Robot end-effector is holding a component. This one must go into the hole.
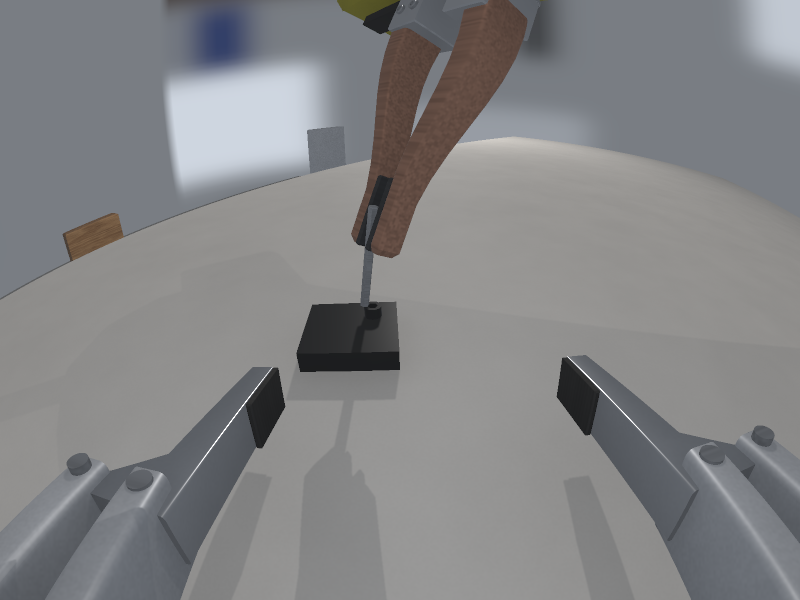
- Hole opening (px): [372, 305]
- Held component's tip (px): [364, 305]
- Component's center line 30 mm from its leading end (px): [371, 225]
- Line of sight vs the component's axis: 56 deg
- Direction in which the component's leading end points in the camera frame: [-0.12, 0.83, 0.55]
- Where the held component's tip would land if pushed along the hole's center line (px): [364, 306]
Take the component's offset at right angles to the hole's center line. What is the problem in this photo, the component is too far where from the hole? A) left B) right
A
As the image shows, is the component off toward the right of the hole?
No
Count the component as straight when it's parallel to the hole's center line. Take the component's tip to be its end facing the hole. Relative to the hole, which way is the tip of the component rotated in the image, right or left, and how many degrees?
Left, 7 degrees
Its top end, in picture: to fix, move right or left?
left
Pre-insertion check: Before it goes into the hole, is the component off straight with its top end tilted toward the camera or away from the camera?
Its top end is tilted 5° toward the camera.
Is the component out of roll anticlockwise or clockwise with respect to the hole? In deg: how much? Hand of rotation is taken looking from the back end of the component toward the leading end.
Can't tell exactly from this view: somewhere between 13 deg anticlockwise and 64 deg anticlockwise. I'd look again from closer, or from another side.
